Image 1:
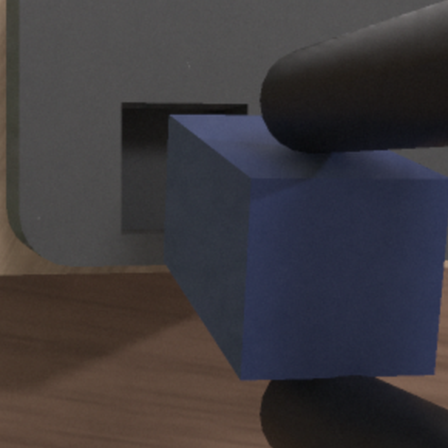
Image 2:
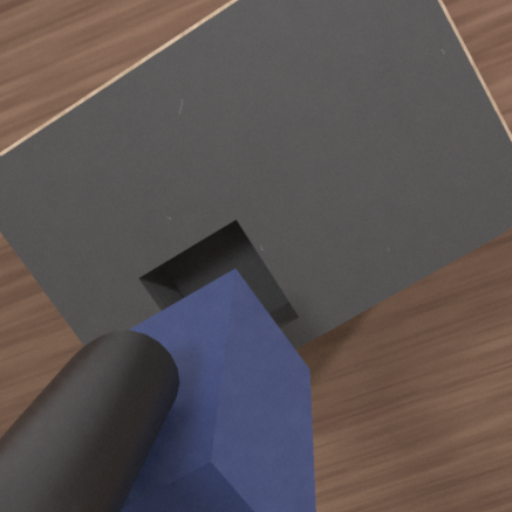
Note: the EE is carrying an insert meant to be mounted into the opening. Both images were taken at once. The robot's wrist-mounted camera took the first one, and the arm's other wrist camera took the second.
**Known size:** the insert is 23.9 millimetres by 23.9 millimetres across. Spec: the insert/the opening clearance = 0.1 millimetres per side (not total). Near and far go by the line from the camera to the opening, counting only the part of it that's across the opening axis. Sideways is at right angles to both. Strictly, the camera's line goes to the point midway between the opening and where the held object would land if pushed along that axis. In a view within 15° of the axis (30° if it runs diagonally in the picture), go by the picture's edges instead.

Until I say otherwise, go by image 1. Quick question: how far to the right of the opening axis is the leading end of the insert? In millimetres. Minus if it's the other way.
2.3

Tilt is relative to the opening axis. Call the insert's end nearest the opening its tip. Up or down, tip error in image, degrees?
Up 11°

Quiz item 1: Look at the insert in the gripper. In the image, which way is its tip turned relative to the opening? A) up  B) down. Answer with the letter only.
A

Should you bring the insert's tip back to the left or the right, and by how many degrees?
The left, 2°

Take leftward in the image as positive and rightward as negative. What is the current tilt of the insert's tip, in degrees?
-2°

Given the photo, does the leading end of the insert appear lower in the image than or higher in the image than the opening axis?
lower

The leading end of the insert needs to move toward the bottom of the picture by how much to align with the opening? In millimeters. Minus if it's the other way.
-3.5

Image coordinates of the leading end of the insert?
[238, 188]

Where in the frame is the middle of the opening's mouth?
[185, 168]

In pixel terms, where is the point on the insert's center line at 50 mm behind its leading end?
[340, 275]

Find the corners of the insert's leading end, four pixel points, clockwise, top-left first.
[168, 114], [314, 116], [305, 259], [163, 261]

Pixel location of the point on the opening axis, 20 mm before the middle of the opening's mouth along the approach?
[213, 167]

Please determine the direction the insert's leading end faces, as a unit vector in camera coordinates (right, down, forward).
[-0.16, -0.19, 0.97]

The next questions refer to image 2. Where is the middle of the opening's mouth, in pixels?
[219, 297]

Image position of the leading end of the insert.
[217, 352]

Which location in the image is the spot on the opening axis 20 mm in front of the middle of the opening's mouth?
[203, 328]

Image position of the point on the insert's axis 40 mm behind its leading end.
[195, 502]

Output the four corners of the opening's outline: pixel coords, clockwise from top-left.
[138, 278], [236, 219], [299, 317], [203, 371]

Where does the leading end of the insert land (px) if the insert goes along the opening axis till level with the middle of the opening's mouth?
[237, 306]

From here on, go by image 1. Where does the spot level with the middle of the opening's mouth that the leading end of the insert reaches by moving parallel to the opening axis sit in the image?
[197, 187]

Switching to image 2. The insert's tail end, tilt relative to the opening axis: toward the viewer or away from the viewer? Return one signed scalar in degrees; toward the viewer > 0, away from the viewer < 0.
-8

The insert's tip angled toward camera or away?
toward
